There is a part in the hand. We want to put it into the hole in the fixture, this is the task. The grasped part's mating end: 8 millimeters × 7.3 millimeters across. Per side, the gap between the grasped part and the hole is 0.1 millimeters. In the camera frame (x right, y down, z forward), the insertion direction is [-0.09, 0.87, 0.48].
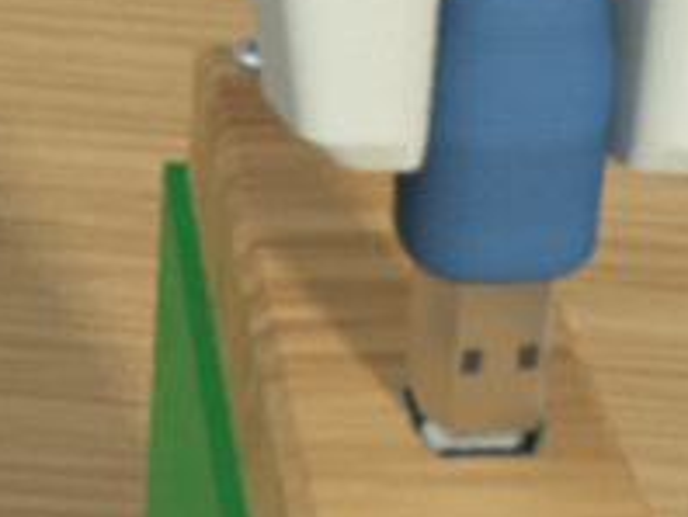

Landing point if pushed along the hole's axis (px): (476, 421)
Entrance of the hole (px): (476, 421)
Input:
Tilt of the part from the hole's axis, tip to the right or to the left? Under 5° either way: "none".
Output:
none
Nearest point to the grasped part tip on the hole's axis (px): (478, 403)
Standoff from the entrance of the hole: 1 mm
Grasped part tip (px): (478, 403)
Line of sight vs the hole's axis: 56°
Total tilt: 3°
